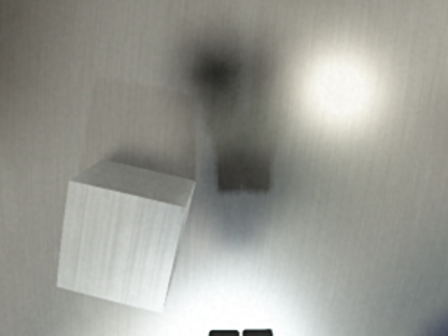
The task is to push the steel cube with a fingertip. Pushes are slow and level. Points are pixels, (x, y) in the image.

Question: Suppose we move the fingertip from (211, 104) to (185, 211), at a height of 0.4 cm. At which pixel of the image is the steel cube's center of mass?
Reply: (128, 230)

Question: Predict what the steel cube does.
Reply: It slides, and turns clockwise by about 25° (seen from above).
